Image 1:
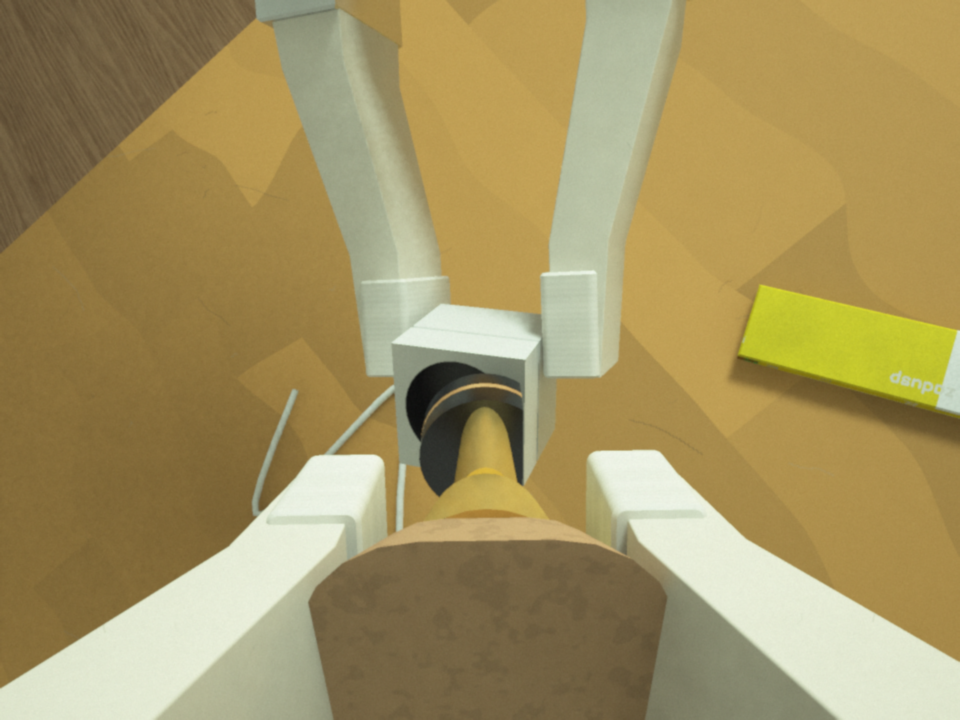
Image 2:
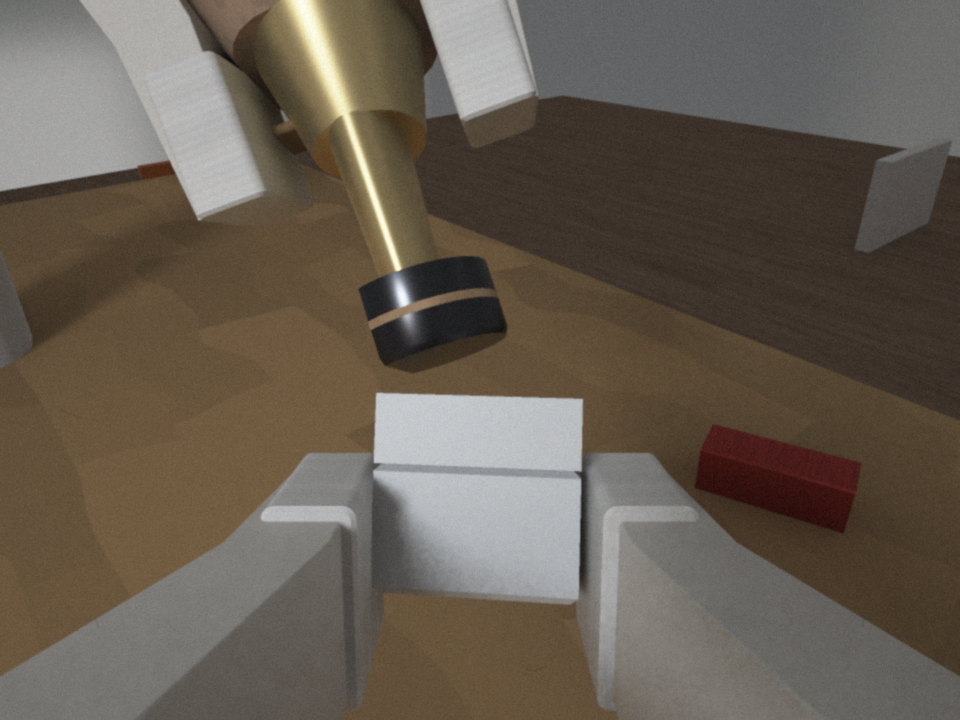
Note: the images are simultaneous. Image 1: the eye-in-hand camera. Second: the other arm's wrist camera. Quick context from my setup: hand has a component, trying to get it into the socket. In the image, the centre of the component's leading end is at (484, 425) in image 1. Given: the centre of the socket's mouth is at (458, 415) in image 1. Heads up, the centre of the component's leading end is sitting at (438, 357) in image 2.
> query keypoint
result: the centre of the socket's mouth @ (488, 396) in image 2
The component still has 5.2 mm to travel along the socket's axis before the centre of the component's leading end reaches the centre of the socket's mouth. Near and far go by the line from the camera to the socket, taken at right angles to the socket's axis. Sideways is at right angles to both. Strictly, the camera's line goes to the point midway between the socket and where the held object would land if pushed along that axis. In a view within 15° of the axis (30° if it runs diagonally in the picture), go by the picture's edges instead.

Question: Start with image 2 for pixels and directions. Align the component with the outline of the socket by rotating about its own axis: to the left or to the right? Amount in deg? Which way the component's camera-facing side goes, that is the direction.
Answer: 0°
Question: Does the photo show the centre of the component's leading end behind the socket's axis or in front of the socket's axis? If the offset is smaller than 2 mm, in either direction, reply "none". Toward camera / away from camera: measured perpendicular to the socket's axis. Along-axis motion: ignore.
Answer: none
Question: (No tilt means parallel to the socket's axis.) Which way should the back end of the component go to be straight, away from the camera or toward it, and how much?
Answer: Toward the camera, 4 degrees.
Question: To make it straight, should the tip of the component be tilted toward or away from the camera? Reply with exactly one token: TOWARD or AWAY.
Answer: AWAY
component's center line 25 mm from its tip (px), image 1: (486, 515)
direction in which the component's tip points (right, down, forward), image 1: [0.00, -0.41, 0.91]
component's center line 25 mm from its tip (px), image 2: (384, 188)
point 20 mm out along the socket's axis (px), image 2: (492, 251)
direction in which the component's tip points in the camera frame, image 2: [0.31, 0.95, -0.11]
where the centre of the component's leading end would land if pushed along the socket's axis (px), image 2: (436, 395)
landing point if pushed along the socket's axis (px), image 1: (494, 412)
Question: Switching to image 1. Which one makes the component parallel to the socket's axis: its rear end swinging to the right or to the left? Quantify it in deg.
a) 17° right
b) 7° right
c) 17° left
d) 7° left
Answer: c
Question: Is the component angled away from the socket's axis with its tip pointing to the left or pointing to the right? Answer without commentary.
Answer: left
